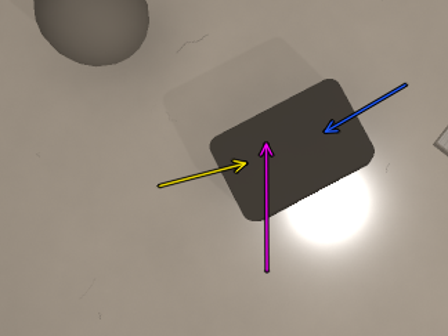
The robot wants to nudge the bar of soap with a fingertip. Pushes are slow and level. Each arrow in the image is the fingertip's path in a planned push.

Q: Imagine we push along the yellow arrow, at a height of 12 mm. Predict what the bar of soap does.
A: It slides along with almost no turn.
